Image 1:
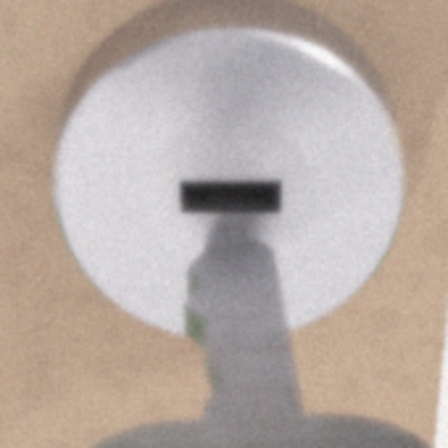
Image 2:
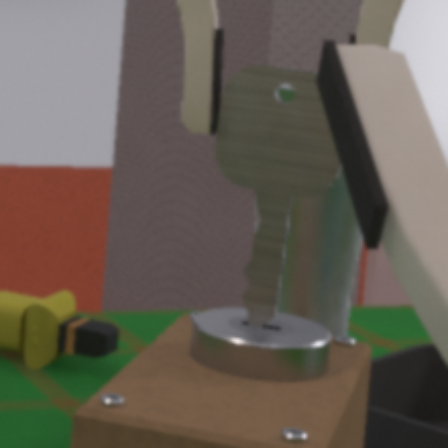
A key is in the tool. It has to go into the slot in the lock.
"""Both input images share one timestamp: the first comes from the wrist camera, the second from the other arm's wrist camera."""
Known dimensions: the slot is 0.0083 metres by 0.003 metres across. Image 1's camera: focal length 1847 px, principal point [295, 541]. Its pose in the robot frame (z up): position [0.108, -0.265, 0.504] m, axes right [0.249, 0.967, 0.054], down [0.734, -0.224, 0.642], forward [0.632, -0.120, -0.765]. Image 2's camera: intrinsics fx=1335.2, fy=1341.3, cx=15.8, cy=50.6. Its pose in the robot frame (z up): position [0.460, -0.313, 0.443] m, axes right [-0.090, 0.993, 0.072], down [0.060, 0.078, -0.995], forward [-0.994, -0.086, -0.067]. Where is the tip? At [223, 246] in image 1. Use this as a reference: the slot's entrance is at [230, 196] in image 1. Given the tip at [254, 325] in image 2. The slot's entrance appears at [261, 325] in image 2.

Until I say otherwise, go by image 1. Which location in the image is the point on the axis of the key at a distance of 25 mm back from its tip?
[246, 415]

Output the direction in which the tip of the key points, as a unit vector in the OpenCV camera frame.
[-0.10, -0.61, 0.79]

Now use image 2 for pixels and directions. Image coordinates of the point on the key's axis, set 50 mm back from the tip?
[287, 85]

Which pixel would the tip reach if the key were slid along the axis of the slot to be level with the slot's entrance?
[254, 329]

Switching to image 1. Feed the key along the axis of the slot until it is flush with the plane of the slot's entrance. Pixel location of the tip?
[222, 240]

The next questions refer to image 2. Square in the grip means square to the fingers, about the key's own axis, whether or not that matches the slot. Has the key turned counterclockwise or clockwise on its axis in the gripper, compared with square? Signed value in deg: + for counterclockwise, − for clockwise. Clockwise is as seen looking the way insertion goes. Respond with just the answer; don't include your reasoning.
0

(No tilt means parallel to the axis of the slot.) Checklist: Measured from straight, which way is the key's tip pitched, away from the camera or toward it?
The tip is pitched 2° toward the camera.

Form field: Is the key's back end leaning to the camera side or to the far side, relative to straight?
The back end leans 2° to the far side.

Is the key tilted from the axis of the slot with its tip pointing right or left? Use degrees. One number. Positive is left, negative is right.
3

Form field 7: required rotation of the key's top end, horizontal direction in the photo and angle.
Left, 3°

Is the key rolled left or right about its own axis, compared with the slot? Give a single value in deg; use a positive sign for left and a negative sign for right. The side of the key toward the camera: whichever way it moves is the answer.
-1

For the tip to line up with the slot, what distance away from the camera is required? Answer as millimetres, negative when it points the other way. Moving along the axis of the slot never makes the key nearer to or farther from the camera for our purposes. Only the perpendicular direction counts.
3.9

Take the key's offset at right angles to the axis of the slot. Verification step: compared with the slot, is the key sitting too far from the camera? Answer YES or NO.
NO

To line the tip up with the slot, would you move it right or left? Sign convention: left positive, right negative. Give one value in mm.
-1.3

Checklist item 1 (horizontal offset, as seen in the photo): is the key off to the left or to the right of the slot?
Left

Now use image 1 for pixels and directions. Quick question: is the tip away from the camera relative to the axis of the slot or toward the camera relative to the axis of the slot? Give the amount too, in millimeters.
away, 4.0 mm

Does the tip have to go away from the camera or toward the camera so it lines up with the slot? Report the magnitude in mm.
toward, 4.0 mm

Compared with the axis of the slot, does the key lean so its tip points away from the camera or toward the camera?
away
